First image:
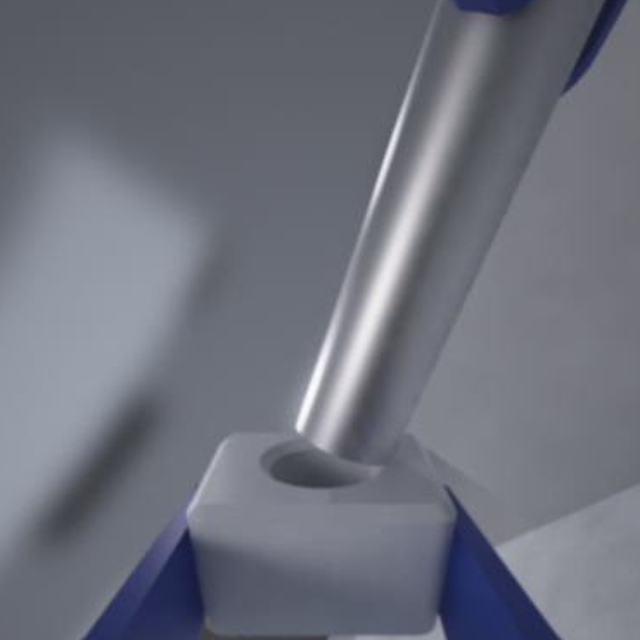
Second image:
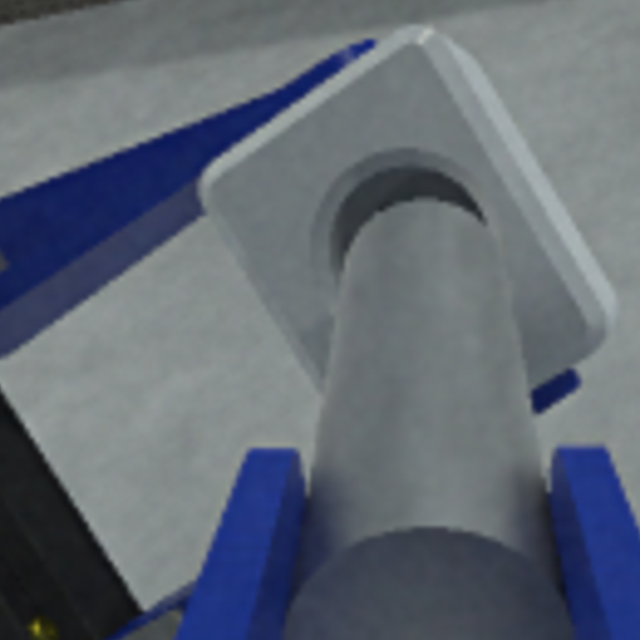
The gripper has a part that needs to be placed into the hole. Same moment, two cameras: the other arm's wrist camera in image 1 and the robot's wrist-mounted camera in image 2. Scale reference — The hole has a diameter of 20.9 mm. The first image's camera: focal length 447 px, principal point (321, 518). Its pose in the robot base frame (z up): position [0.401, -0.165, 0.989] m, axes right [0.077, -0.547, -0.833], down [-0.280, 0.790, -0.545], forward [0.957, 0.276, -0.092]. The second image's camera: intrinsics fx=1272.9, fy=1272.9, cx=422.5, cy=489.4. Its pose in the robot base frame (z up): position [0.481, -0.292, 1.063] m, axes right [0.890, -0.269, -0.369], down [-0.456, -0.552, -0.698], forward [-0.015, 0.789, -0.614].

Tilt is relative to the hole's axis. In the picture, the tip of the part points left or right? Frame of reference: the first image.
left

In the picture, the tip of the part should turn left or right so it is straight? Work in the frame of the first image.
right

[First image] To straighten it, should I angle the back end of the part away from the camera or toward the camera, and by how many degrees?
Toward the camera, 2 degrees

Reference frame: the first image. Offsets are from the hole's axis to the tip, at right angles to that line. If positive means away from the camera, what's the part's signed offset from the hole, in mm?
+1 mm
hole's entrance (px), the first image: (321, 459)
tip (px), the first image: (344, 440)
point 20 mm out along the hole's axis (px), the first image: (321, 355)
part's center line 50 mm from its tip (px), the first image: (468, 130)
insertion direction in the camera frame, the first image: [0.00, 0.85, 0.52]
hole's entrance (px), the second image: (405, 251)
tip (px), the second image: (424, 280)
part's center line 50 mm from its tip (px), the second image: (426, 467)
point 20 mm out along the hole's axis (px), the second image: (366, 257)
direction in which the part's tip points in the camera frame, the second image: [0.00, -0.47, 0.88]
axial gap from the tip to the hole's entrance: 4 mm
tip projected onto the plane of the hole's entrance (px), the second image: (430, 278)
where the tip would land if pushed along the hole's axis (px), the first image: (344, 457)
